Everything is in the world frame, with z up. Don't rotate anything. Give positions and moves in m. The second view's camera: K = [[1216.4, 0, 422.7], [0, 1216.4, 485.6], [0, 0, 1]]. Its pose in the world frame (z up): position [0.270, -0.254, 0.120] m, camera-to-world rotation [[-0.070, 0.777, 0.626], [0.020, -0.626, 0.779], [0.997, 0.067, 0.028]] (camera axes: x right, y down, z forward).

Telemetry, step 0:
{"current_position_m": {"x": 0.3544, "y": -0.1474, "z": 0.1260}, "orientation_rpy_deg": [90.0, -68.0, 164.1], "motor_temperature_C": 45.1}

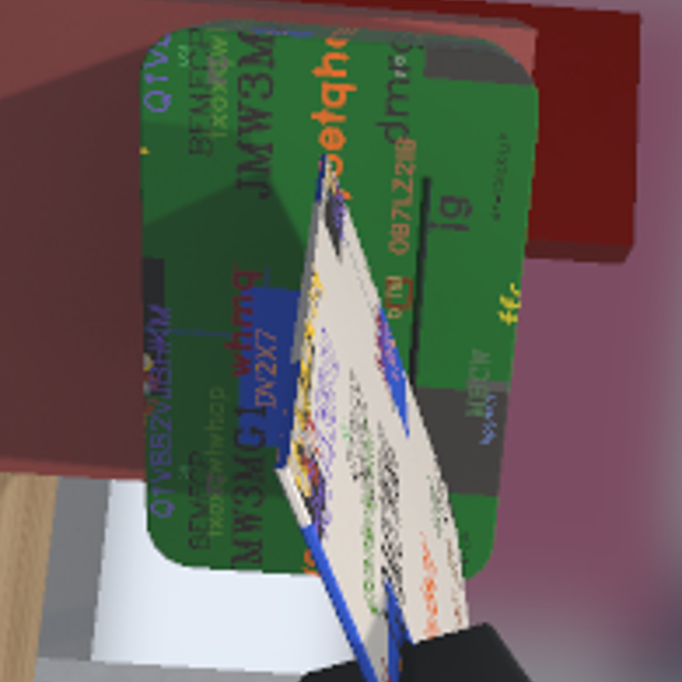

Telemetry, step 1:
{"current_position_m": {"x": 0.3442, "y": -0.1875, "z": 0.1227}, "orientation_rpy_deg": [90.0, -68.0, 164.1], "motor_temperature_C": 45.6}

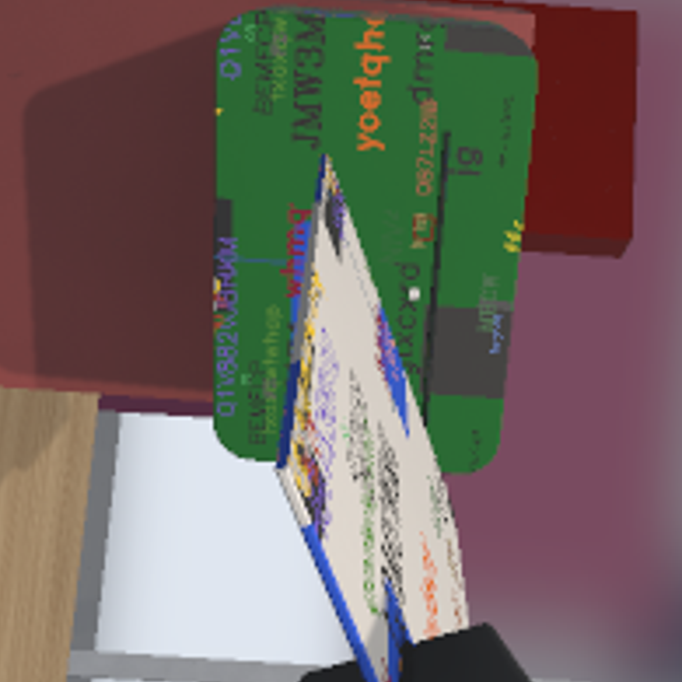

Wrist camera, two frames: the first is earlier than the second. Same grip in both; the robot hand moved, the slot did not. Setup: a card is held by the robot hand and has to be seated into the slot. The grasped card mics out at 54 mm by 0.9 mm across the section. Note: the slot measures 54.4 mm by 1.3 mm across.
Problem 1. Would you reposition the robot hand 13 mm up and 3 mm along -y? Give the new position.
{"x": 0.3442, "y": -0.1905, "z": 0.1357}
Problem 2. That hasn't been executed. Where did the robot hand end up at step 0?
{"x": 0.3544, "y": -0.1474, "z": 0.1260}
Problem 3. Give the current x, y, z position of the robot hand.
{"x": 0.3442, "y": -0.1875, "z": 0.1227}
